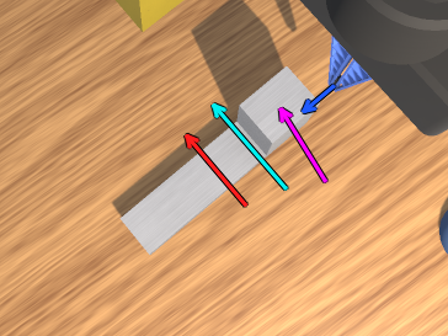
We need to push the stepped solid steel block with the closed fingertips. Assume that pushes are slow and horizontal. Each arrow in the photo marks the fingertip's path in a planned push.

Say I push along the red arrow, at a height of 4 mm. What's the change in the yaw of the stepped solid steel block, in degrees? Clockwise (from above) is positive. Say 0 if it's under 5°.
45
